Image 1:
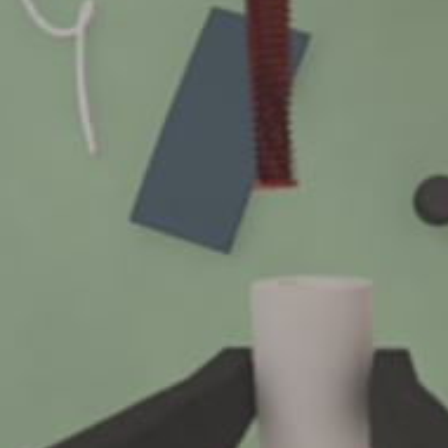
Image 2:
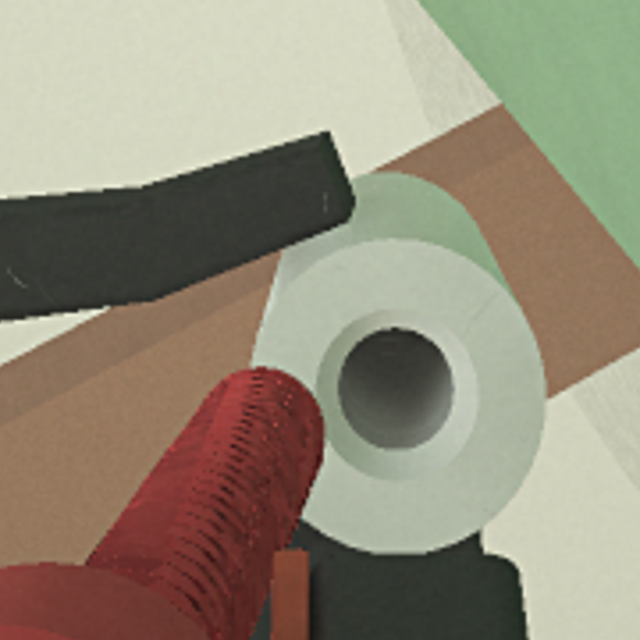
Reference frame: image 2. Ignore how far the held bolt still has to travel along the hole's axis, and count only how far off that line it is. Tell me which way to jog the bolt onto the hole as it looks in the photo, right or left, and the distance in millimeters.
Right, 11 millimeters

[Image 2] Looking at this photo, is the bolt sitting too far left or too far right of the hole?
It's sitting too far left.

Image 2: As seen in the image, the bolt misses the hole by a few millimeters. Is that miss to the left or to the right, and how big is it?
To the left, 11 mm

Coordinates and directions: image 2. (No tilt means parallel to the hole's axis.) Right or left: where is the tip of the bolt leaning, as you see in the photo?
right

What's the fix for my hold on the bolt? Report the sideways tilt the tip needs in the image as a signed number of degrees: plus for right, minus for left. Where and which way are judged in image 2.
-5°

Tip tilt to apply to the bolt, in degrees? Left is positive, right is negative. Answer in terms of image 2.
+5°

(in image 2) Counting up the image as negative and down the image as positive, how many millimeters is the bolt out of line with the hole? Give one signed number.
-2 mm

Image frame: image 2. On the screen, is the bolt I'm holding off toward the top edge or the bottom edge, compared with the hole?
top
